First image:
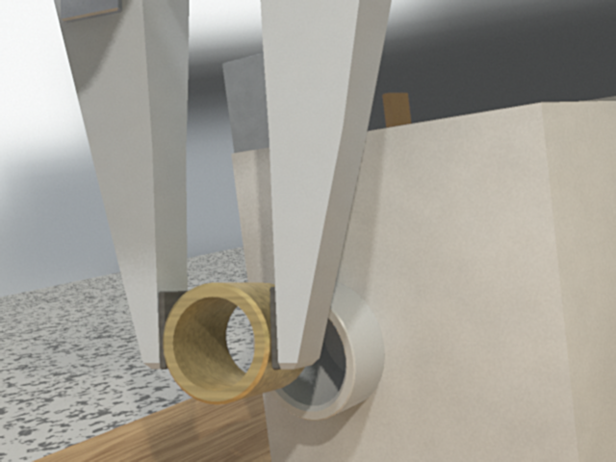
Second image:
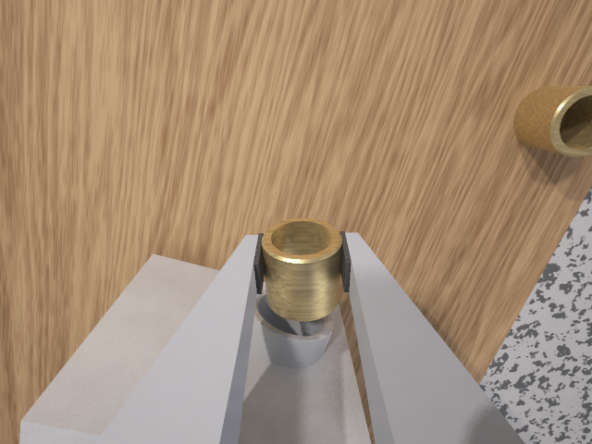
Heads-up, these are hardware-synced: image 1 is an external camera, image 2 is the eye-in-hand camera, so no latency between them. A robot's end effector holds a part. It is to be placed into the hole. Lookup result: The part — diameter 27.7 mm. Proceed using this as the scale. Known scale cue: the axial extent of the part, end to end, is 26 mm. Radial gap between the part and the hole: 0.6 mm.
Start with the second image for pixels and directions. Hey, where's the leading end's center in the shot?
(303, 294)
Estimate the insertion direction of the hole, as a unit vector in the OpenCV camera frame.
[-0.29, 0.89, 0.34]
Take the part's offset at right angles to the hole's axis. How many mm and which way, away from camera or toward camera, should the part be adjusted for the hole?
7.9 mm away from the camera.
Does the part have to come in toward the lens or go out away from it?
out
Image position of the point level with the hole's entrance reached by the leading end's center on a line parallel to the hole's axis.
(293, 322)
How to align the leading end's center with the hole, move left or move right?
Left
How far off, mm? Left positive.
-1.8 mm
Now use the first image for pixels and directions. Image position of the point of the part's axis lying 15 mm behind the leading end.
(235, 340)
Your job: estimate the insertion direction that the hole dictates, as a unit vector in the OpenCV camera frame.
[0.64, -0.13, 0.75]
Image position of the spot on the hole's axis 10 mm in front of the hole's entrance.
(275, 364)
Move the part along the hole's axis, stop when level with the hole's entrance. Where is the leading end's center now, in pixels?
(296, 325)
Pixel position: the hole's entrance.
(300, 354)
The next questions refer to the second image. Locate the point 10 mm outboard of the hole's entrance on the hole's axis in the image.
(299, 289)
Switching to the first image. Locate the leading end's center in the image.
(263, 336)
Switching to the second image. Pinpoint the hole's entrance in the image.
(292, 310)
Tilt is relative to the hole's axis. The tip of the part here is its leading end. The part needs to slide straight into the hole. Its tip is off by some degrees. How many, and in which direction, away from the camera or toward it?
13.9 degrees, away from the camera.
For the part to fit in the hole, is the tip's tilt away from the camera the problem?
Yes
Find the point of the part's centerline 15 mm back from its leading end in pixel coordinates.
(302, 262)
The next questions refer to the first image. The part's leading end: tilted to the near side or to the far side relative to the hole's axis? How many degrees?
20.6° to the far side
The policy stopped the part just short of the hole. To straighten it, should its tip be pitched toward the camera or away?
Its tip should be pitched toward the camera.
